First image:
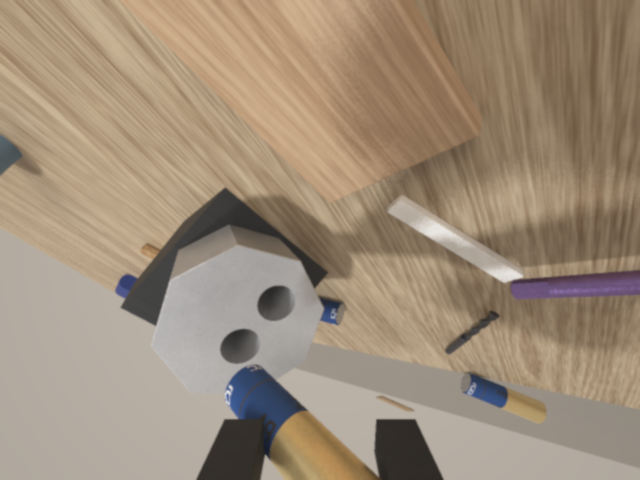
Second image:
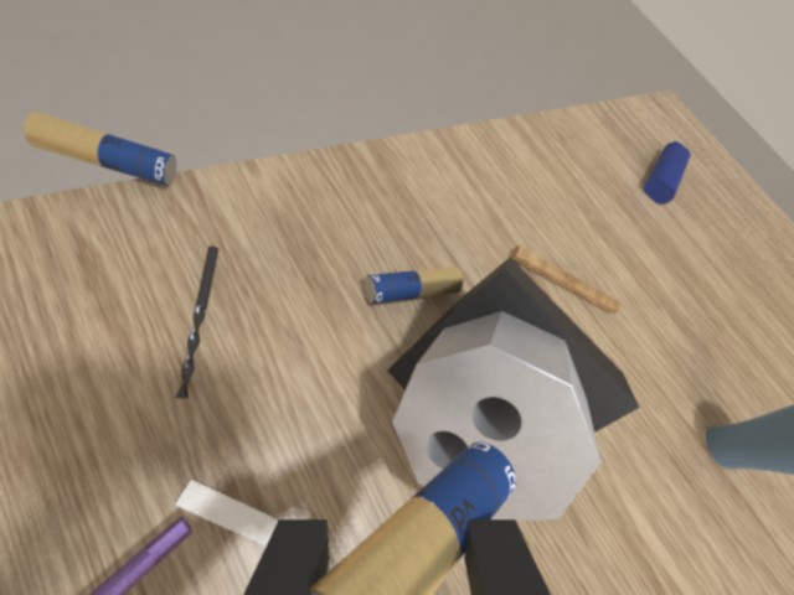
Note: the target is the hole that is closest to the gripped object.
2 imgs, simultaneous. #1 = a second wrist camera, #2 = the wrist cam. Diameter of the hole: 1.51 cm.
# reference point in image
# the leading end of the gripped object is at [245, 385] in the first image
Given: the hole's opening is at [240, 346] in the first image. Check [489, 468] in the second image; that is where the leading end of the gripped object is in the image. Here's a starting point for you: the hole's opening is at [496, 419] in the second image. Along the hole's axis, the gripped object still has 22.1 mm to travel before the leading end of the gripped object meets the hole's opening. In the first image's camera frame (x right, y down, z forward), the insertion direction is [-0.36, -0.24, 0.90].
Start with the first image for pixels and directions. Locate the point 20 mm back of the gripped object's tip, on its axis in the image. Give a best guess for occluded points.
[282, 425]

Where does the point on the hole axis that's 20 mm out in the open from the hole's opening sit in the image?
[247, 381]

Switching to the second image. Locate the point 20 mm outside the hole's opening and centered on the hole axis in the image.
[487, 460]

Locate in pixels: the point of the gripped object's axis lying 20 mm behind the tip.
[444, 516]

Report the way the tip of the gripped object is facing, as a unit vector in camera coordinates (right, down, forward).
[0.67, -0.19, 0.72]

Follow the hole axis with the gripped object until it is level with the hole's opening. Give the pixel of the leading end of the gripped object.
[499, 421]

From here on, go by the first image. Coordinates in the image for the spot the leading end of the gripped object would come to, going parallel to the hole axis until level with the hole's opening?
[238, 345]

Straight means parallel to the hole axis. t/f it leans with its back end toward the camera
false

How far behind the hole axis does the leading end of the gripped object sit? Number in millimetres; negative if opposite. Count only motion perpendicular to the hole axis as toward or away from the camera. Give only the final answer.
-0.5

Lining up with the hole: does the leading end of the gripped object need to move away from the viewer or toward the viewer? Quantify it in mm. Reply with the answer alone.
0.5 mm away

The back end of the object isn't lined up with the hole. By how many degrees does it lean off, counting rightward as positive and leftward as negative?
+21°

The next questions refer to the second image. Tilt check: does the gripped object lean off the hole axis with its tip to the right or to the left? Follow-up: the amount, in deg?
21° right

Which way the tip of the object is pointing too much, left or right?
It points too much to the right.
